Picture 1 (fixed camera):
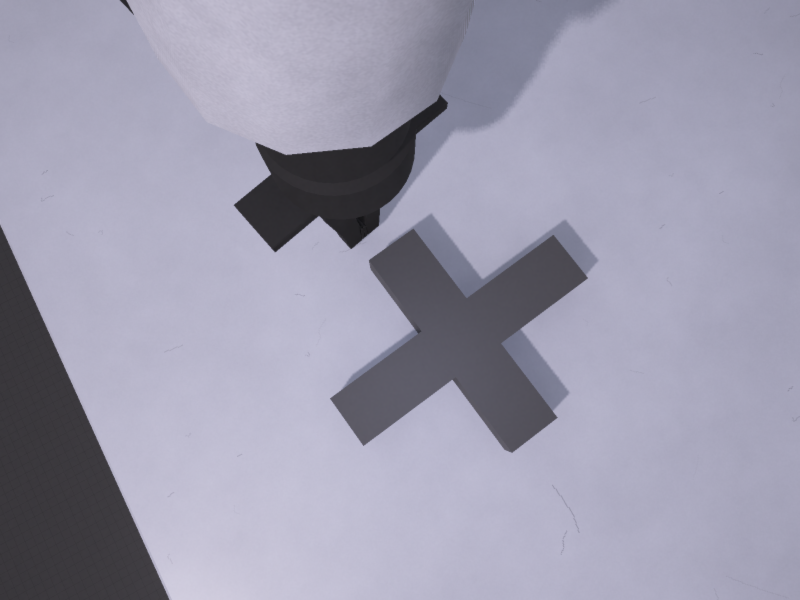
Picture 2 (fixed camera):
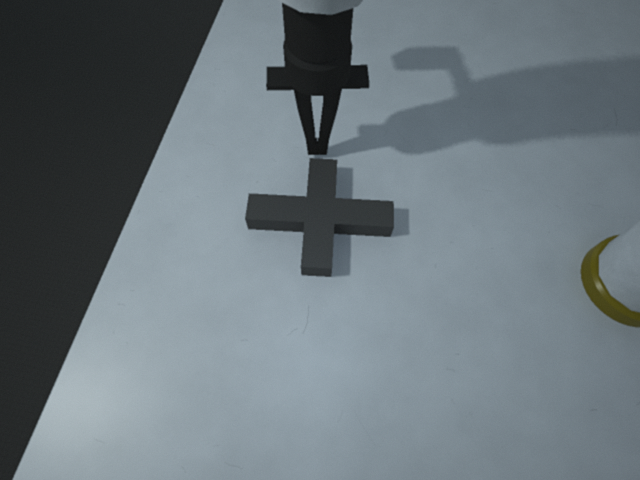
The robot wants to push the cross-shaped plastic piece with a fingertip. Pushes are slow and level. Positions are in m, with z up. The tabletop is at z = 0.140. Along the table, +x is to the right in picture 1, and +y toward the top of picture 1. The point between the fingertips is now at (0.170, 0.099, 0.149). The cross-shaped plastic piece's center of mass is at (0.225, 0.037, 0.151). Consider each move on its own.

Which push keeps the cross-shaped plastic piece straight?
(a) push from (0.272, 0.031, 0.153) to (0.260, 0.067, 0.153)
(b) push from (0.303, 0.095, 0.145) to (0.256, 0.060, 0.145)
(b)

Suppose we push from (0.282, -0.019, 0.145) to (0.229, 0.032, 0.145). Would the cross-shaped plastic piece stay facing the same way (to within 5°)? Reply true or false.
true

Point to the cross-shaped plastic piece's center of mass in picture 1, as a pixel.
(459, 339)

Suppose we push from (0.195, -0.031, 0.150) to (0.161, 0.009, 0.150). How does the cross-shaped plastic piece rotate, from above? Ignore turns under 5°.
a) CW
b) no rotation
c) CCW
a

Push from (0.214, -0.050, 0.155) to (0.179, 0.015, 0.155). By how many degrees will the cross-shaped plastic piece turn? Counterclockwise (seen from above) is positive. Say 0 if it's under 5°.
-19

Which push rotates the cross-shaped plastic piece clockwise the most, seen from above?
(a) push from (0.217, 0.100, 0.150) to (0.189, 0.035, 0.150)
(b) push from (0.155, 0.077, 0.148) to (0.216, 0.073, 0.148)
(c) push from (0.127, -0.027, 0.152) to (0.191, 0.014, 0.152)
(b)

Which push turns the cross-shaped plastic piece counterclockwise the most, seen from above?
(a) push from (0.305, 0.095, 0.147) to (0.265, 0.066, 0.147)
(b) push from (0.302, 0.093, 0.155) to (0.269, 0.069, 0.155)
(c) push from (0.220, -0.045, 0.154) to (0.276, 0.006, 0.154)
(c)

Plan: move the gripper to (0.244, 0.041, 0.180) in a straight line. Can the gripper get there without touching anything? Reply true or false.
false

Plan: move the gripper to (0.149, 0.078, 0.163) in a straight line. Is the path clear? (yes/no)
yes
